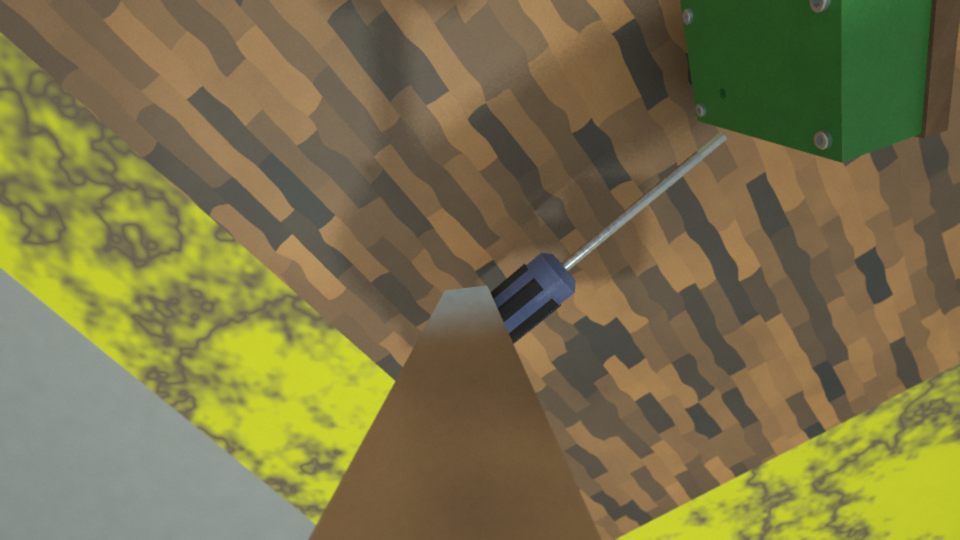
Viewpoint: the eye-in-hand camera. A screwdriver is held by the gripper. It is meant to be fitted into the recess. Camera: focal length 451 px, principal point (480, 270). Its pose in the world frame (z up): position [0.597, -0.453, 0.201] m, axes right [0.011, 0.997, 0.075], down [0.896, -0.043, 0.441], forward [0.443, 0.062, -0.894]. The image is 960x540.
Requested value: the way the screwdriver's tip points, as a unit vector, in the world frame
[-0.65, 0.76, -0.07]
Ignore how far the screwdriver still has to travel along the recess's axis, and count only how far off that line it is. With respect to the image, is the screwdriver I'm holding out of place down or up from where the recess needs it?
down
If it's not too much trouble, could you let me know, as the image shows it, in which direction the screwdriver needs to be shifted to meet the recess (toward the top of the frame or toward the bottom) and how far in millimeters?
Toward the top of the frame, 13.4 mm
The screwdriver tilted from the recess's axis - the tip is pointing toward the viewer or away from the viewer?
toward
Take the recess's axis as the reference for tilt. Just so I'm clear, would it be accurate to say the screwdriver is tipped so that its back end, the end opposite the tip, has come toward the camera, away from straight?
No
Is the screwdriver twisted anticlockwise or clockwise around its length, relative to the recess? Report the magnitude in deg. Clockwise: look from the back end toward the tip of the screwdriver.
Can't tell exactly from this view: probably between 35° clockwise and 6° anticlockwise. A closer look or another angle would help.
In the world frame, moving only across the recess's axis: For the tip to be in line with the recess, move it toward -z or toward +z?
-z
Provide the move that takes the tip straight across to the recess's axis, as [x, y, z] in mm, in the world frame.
[-9.5, -3.4, -12.1]
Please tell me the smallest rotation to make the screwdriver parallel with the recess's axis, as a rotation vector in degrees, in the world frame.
[4, 1, -20]
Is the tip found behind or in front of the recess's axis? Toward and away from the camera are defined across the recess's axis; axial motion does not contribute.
in front
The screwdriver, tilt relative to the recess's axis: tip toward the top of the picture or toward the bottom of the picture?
up
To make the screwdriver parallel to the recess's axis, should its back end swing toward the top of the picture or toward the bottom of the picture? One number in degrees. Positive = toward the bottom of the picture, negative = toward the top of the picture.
-21
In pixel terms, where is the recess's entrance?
(722, 93)
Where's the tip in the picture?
(723, 135)
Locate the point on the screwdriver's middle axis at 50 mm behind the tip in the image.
(606, 232)
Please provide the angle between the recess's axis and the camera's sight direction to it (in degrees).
63°
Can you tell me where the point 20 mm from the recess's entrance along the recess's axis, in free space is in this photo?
(667, 115)
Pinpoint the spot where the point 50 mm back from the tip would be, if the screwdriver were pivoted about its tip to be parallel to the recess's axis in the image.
(583, 188)
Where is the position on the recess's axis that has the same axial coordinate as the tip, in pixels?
(701, 102)
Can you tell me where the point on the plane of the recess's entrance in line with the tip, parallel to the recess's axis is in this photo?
(746, 126)
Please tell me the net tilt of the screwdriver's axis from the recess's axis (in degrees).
21°
